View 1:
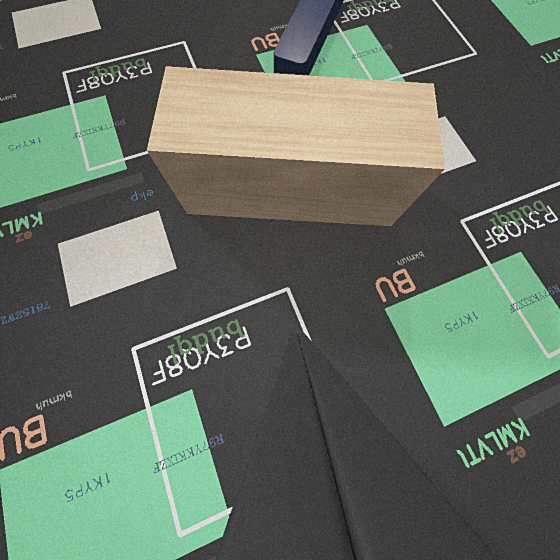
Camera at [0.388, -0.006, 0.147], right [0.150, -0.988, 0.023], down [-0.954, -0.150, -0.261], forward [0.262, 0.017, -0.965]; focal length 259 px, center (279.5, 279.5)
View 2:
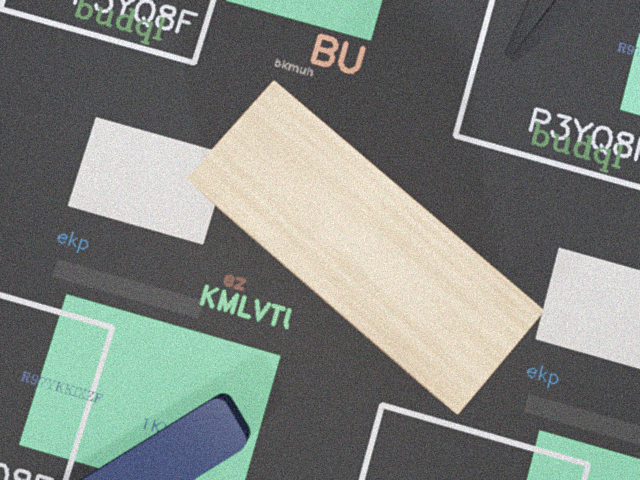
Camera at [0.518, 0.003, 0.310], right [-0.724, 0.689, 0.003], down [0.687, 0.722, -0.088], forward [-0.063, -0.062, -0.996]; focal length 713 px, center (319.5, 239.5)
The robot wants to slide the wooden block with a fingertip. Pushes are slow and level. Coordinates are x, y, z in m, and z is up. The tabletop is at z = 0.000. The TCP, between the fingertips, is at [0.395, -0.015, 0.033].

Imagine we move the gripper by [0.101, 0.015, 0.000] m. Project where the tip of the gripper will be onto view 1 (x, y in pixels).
[295, 142]

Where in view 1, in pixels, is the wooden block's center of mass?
[294, 157]

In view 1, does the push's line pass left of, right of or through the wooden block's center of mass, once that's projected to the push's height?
Through it

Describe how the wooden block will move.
It slides along with almost no turn.
